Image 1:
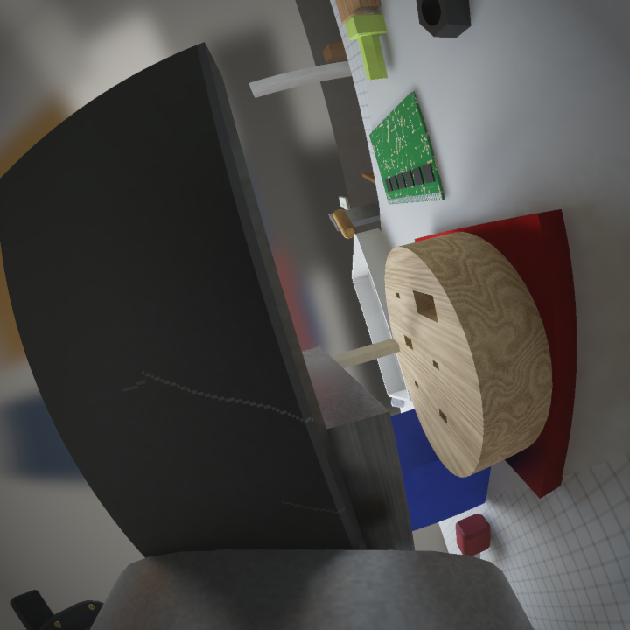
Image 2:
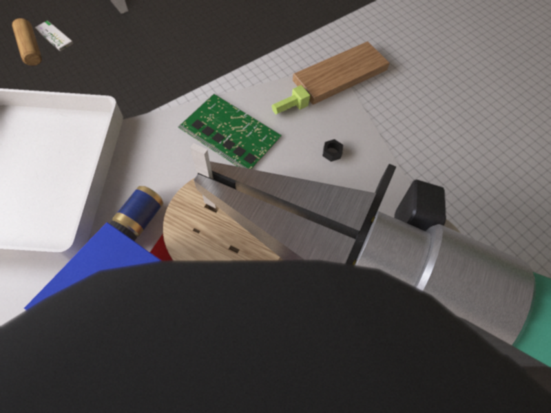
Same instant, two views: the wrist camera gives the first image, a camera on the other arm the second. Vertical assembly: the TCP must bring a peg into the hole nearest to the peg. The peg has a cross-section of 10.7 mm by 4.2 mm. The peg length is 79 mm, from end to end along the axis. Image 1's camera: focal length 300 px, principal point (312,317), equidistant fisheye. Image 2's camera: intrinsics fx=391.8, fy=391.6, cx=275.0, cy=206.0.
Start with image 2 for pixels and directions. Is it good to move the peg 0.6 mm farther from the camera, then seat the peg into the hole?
No. That move goes the wrong way. Shift the peg 0.6 mm closer to the camera. Then push it straight in.
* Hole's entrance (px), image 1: (408,342)
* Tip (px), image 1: (396,344)
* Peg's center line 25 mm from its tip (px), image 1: (347,359)
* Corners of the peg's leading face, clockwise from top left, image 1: (392,338), (398,343), (400,351), (394,345)
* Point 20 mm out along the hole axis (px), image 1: (370,354)
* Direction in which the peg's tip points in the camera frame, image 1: [0.96, -0.28, -0.04]
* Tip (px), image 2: (211,203)
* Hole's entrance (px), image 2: (211,207)
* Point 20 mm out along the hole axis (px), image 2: (208,196)
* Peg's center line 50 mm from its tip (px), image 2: (204,171)
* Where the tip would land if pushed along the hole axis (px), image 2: (212,206)
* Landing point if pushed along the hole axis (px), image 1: (408,340)
